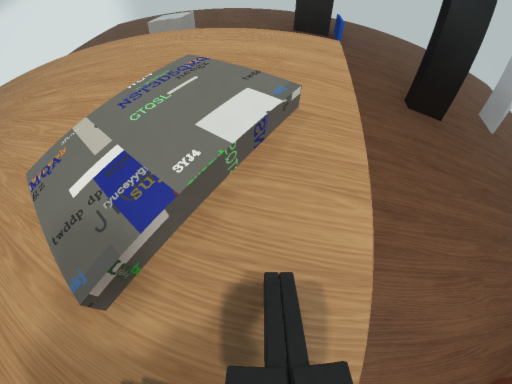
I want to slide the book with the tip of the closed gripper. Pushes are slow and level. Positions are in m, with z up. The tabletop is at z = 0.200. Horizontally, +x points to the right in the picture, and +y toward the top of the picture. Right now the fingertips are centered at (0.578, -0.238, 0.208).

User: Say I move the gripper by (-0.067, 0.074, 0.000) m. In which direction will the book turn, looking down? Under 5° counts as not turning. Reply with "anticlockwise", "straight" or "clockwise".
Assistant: straight

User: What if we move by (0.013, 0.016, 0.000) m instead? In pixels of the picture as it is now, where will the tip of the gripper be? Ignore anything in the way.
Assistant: (303, 245)

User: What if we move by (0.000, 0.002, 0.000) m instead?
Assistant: (277, 273)
